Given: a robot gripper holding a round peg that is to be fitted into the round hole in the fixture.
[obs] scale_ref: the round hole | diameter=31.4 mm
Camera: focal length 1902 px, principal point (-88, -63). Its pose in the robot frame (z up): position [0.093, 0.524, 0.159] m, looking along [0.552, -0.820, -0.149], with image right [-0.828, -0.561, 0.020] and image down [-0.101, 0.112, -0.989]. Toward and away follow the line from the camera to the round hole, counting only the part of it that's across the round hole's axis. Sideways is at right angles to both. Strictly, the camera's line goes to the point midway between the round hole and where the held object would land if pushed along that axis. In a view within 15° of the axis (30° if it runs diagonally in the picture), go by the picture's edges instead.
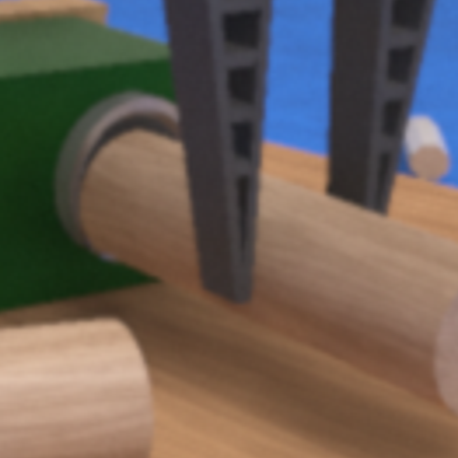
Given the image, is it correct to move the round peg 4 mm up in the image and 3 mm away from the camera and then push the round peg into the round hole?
Yes. It's already straight, so go ahead.
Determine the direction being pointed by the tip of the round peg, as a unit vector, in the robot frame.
[0.91, -0.41, 0.00]
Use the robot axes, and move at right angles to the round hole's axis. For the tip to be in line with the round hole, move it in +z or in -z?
+z
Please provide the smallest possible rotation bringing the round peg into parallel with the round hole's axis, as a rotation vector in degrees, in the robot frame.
[0, 0, 0]
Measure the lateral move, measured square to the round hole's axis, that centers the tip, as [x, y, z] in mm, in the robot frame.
[-1.8, -3.8, 2.3]
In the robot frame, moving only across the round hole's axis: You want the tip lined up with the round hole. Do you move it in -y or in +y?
-y
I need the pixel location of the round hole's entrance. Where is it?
(138, 180)
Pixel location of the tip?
(131, 194)
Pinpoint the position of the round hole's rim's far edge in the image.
(182, 198)
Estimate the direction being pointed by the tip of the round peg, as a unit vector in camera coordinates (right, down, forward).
[-0.52, -0.14, 0.84]
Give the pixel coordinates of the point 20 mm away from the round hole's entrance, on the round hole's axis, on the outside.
(190, 201)
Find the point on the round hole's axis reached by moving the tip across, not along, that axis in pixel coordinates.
(145, 183)
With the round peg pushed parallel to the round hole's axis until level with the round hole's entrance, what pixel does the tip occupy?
(123, 191)
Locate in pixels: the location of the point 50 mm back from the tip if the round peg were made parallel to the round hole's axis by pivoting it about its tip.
(271, 252)
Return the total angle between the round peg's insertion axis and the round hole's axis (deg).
0.4°
